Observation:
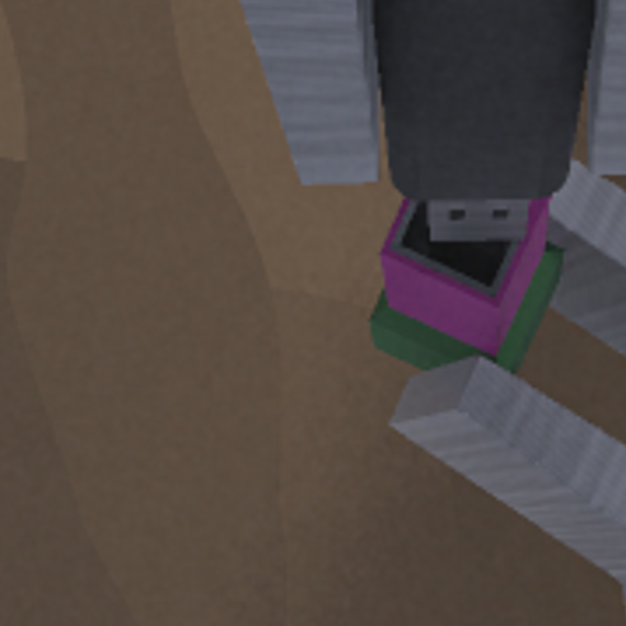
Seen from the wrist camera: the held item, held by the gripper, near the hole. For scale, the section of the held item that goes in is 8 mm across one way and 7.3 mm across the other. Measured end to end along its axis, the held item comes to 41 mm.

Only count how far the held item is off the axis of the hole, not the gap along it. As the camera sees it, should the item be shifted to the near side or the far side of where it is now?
the near side
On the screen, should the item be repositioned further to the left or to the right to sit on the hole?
It should be repositioned further to the left.
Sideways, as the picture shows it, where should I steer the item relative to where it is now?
Further left
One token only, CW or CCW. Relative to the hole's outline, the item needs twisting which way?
CW
